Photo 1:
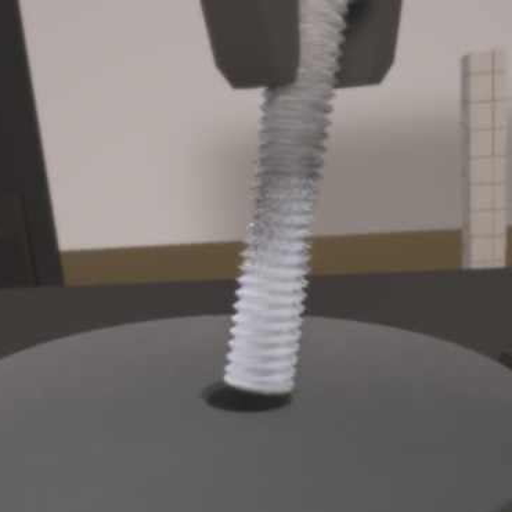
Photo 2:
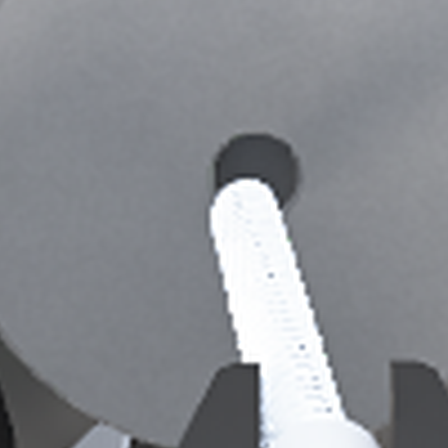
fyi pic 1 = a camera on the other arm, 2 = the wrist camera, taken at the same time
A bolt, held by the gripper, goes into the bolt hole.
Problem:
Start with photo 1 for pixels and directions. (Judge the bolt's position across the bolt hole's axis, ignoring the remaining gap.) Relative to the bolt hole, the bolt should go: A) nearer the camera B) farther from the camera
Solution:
B
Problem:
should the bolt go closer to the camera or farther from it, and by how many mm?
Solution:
farther from the camera, 2 mm
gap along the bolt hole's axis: 2 mm
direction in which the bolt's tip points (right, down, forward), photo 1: [-0.13, 0.98, 0.14]
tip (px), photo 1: (258, 385)
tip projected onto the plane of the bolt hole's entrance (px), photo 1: (258, 402)
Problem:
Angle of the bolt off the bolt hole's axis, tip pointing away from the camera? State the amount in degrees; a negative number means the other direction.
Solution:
-8
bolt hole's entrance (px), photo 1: (249, 393)
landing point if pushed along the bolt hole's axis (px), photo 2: (244, 201)
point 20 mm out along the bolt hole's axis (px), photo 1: (245, 158)
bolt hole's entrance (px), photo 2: (255, 178)
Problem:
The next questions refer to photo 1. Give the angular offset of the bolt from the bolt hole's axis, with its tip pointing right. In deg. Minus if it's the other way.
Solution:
-9
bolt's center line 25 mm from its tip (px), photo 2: (298, 412)
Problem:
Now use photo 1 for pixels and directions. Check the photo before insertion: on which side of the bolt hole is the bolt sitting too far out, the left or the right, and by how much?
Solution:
The right, 1 mm
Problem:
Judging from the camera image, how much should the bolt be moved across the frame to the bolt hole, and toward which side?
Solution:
1 mm toward the left
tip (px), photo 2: (243, 211)
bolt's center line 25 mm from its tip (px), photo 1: (300, 78)
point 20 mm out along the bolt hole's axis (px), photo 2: (243, 326)
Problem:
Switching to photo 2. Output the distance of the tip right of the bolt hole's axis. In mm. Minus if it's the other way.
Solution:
-1
